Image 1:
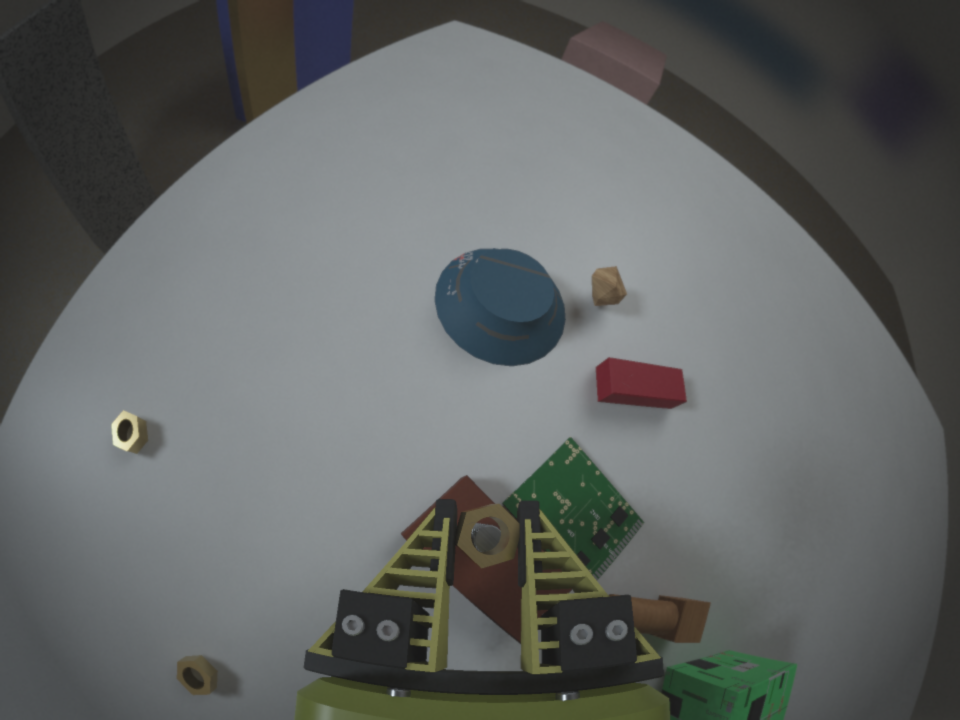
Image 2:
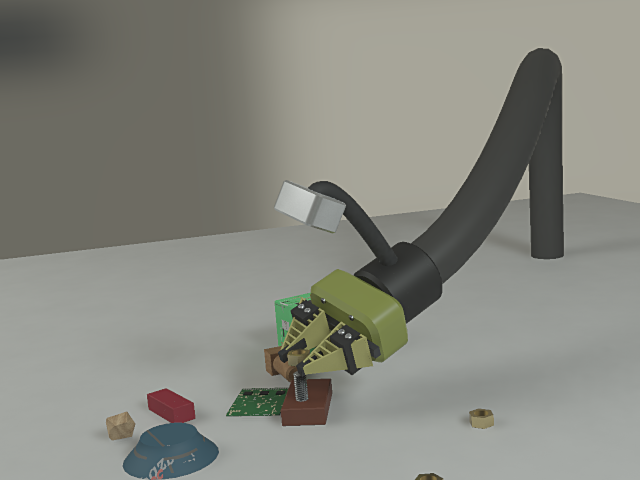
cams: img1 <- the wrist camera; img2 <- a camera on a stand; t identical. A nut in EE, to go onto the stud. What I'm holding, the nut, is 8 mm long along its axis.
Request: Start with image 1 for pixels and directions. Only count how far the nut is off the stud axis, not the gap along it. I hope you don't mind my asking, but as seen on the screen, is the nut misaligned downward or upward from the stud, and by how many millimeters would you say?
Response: Upward, 2.6 mm
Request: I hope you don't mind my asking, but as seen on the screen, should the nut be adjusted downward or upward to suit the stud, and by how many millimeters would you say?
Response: Downward, 2.6 mm
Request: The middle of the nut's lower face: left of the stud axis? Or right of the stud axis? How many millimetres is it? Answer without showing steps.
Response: 4.3 mm left
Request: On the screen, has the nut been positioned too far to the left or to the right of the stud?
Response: It has been positioned too far to the left.
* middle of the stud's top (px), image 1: (489, 540)
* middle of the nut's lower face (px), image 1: (483, 534)
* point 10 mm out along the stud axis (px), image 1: (497, 542)
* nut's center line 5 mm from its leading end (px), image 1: (487, 535)
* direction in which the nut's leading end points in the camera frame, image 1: [-0.23, 0.37, 0.90]
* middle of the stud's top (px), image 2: (299, 372)
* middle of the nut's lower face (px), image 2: (299, 363)
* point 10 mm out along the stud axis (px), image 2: (298, 360)
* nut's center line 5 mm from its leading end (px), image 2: (299, 356)
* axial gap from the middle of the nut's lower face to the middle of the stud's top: 9.7 mm
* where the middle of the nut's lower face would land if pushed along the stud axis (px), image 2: (300, 375)
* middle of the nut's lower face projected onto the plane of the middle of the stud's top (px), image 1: (475, 532)
